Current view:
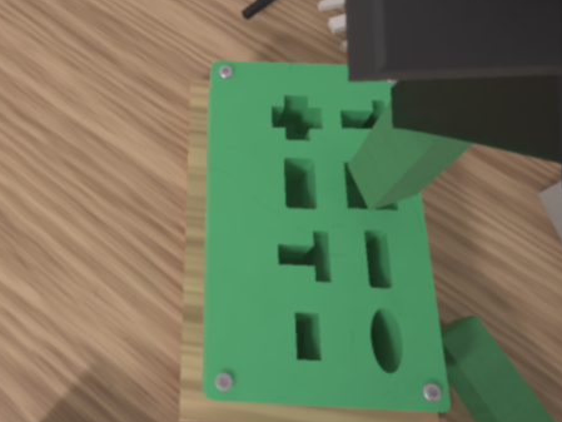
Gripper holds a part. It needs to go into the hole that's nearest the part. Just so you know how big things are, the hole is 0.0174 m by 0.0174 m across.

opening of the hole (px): [370, 185]
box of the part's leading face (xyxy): [349, 153, 413, 208]
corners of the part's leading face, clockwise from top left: [349, 167], [391, 153], [413, 194], [369, 208]
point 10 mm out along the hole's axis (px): [380, 175]
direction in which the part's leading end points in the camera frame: [0.06, 0.39, 0.92]
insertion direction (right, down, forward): [0.02, 0.39, 0.92]
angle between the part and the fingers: 23°
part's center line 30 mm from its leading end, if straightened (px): [417, 144]
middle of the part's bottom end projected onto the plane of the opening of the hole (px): [370, 191]

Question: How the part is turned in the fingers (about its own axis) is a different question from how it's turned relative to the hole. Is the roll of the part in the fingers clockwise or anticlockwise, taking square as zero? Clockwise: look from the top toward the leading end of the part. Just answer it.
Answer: anticlockwise

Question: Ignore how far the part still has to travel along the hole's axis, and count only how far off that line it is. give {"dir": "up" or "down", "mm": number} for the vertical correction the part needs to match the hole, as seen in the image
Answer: {"dir": "up", "mm": 2.1}

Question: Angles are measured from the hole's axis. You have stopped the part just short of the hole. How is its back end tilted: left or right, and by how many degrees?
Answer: Left, 3°

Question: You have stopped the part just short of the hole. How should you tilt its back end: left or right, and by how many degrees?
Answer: Right, 3°

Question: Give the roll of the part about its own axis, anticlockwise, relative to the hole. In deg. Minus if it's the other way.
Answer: 20

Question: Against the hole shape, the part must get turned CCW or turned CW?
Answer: CW

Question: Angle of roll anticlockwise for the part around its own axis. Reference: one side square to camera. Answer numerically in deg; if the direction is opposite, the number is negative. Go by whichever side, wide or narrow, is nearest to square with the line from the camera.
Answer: -28
